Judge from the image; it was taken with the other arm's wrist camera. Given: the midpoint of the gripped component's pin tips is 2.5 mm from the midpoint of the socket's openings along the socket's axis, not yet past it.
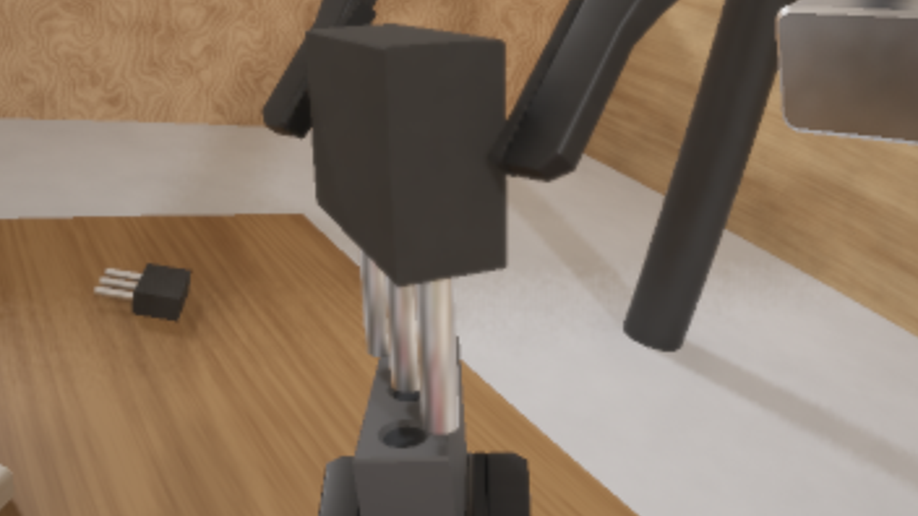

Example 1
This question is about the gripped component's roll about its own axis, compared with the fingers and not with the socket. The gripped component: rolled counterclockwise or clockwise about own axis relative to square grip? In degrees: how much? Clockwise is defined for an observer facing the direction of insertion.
22 deg clockwise
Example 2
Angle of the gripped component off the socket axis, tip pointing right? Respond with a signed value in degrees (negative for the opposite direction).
-1
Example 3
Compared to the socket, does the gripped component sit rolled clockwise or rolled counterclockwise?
Counterclockwise
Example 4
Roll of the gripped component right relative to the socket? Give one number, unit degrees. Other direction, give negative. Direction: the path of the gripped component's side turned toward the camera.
25
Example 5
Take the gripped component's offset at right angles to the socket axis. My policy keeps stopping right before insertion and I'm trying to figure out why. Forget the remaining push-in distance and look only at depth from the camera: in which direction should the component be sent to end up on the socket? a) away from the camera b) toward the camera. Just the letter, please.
a
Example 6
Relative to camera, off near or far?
Near
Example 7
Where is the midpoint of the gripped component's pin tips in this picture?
(408, 384)
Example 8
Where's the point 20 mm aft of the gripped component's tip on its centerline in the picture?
(399, 246)
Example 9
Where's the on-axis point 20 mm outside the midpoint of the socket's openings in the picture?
(400, 256)
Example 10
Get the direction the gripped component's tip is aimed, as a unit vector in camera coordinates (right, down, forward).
[0.00, 0.93, 0.36]
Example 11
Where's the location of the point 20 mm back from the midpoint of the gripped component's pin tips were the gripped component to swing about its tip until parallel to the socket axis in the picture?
(396, 246)
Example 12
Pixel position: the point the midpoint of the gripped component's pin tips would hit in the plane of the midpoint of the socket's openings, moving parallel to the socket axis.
(410, 399)
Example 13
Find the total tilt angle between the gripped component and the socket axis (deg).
1
